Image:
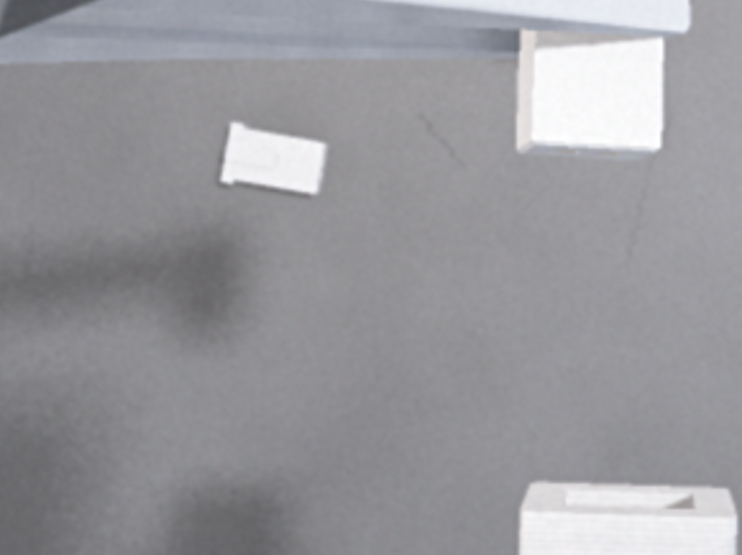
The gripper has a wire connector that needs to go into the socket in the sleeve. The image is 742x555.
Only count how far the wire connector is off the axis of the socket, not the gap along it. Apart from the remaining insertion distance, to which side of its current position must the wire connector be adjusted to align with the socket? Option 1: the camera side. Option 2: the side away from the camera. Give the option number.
2
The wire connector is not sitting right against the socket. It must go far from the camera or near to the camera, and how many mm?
Far from the camera, by 2.6 mm.
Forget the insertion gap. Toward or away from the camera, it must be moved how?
Away from the camera
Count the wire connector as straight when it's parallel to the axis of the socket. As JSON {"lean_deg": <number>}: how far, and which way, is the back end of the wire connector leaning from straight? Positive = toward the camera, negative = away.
{"lean_deg": -6}
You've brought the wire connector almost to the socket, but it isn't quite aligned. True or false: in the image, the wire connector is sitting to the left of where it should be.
True
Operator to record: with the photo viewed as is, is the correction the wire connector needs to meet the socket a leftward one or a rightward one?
Rightward
